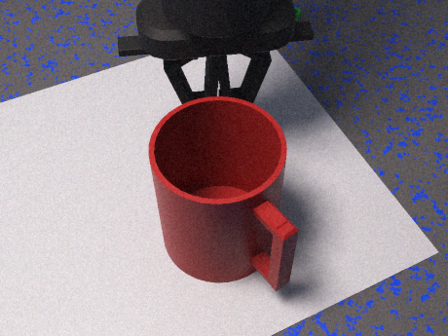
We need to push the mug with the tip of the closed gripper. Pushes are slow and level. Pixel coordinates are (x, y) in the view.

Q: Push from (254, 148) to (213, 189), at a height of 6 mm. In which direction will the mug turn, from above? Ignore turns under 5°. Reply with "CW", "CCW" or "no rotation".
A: CCW
